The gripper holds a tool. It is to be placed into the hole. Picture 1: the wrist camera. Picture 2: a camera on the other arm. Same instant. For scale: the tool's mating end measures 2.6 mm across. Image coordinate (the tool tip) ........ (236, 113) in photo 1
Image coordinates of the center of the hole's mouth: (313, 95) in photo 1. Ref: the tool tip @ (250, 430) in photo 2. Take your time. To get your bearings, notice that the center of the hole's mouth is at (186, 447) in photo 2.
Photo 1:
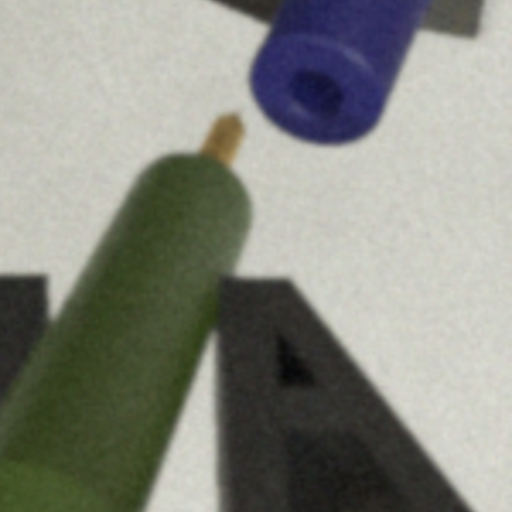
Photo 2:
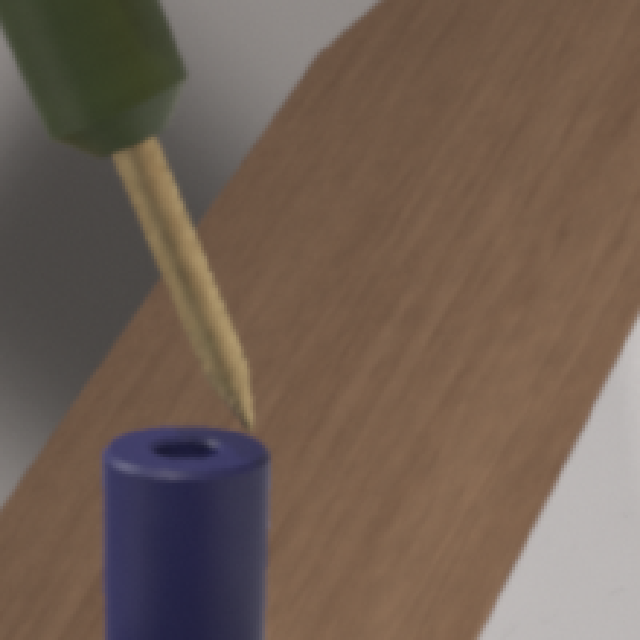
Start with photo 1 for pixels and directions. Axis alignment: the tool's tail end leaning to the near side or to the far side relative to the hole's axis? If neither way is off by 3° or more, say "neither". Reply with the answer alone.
Near side

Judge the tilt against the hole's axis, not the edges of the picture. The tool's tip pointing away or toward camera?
away

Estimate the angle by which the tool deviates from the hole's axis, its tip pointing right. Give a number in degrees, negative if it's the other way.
-1

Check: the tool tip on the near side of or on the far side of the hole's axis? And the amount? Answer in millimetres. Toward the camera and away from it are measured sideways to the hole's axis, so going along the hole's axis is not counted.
3 mm to the far side

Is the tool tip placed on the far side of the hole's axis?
Yes
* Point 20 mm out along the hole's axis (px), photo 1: (226, 280)
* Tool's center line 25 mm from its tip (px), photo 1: (174, 244)
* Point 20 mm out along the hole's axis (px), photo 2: (190, 106)
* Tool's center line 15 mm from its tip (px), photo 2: (151, 188)
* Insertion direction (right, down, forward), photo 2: [-0.01, 0.92, 0.40]
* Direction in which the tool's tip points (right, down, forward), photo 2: [0.39, 0.83, 0.41]
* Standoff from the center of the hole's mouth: 2 mm
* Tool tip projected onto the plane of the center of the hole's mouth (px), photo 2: (249, 467)
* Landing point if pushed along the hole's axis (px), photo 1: (245, 95)
